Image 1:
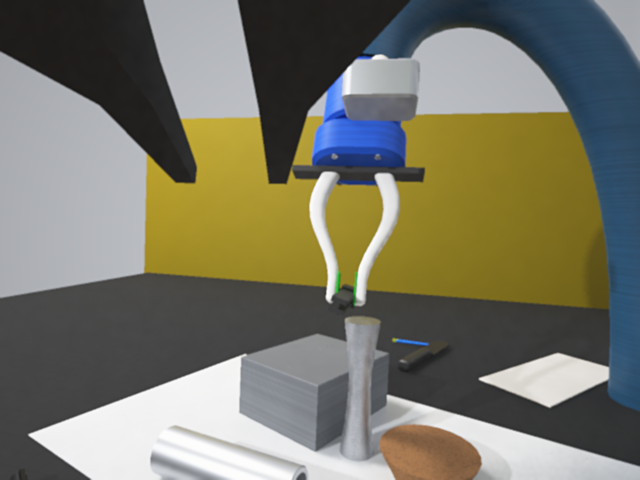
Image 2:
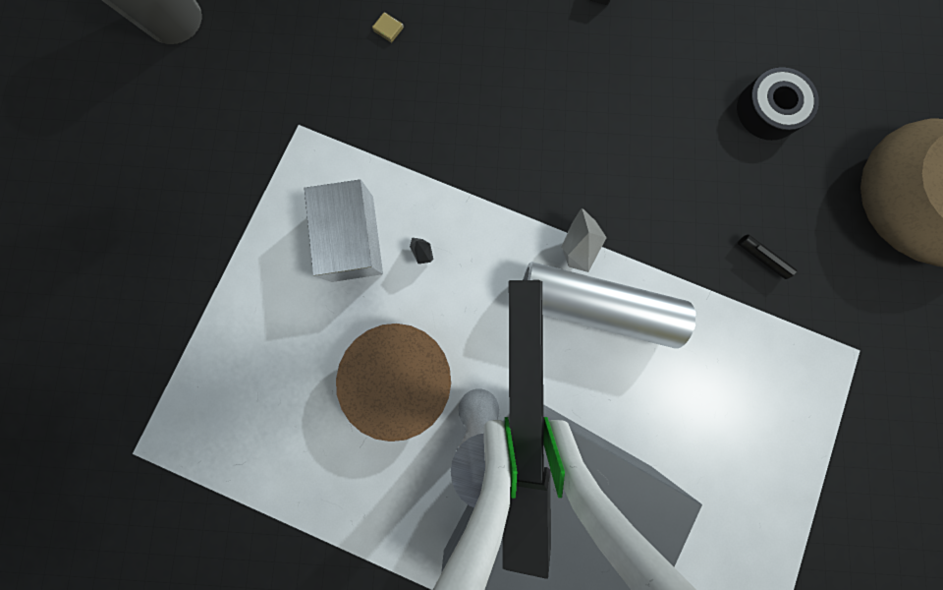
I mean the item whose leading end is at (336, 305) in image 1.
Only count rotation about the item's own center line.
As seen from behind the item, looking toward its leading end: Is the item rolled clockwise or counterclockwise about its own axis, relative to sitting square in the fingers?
Counterclockwise
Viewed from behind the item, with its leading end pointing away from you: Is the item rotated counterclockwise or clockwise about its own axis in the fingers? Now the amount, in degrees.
Counterclockwise, 16 degrees
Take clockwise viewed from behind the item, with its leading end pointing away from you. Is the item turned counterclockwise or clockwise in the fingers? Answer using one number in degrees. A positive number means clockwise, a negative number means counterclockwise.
-16
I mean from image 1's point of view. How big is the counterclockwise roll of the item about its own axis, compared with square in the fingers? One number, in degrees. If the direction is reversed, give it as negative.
-16
